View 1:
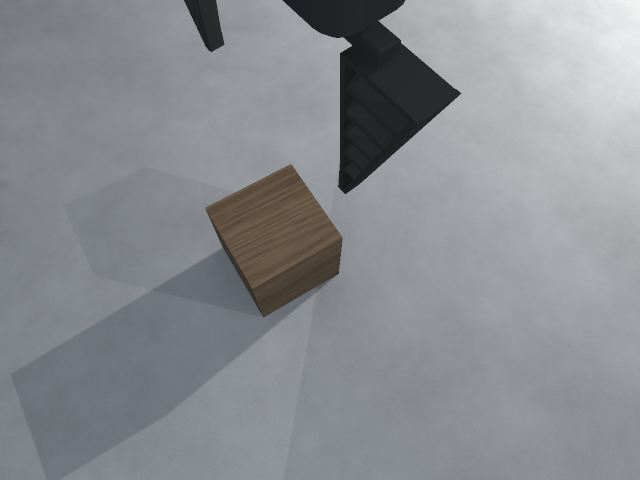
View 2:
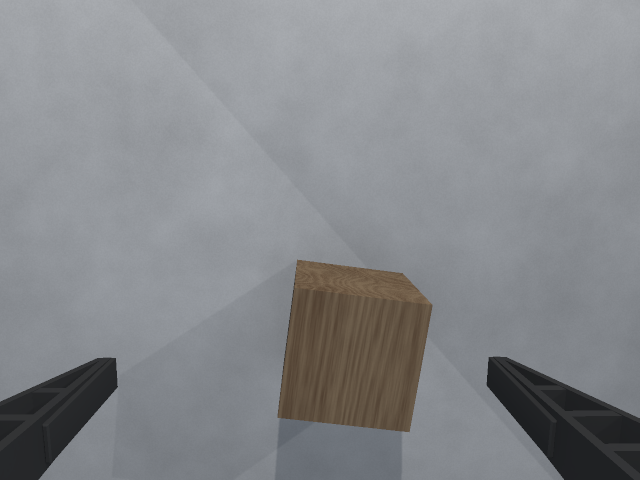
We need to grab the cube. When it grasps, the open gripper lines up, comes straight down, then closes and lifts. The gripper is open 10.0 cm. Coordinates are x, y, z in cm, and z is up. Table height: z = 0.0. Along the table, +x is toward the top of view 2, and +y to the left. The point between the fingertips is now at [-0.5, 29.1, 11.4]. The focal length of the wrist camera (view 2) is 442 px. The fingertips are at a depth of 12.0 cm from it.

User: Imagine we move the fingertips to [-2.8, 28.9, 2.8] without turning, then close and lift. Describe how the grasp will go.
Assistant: It's held firmly, and lifts cleanly.

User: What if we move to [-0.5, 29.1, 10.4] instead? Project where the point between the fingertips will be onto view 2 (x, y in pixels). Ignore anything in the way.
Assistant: [304, 357]

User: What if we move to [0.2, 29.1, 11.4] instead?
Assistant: [304, 345]
